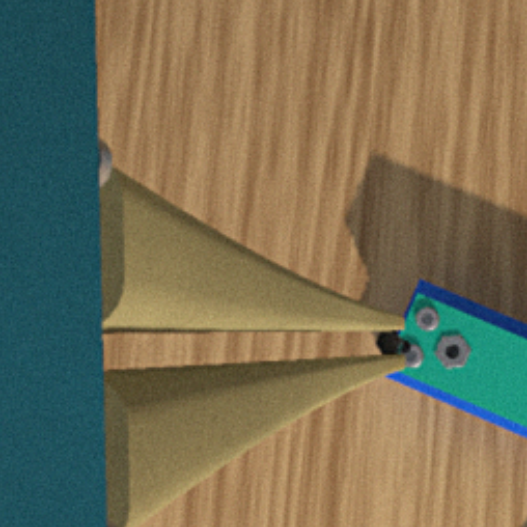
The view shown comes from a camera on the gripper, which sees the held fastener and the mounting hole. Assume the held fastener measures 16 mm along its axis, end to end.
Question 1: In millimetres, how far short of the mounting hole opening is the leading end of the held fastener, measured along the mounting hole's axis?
Can't tell exactly when looking along the axis: probably 28 to 51 mm. A side view would help.
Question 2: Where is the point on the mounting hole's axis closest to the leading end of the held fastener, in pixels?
x=422, y=347
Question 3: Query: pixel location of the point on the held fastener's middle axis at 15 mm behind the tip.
x=389, y=342
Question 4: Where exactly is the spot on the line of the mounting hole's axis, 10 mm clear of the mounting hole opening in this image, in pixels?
x=446, y=350
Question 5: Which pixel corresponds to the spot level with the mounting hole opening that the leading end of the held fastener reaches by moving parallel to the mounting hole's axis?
x=438, y=350
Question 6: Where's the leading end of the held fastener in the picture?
x=404, y=346
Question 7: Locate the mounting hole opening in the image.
x=452, y=351
